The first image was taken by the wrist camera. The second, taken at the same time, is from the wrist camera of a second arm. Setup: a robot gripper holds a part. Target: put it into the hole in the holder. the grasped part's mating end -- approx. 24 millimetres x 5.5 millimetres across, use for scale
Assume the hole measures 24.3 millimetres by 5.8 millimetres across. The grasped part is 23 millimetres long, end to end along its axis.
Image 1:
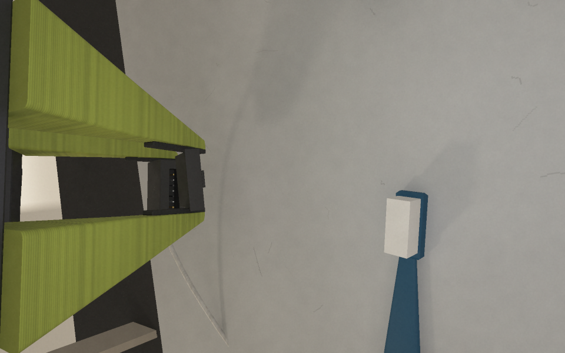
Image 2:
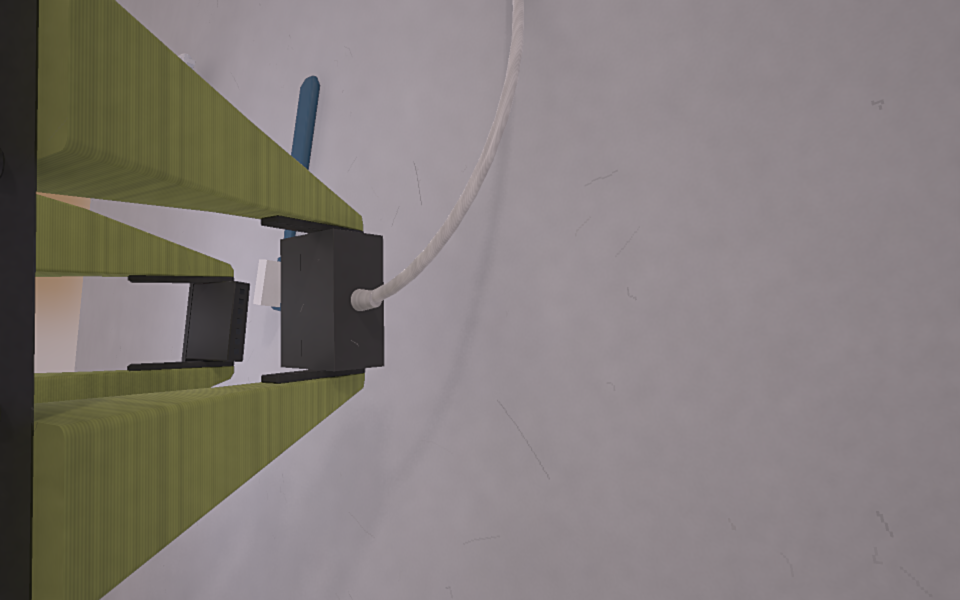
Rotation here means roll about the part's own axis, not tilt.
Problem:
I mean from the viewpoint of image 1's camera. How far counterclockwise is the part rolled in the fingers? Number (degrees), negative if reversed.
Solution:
6
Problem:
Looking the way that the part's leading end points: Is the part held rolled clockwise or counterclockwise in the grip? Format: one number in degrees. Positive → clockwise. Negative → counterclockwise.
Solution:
-6
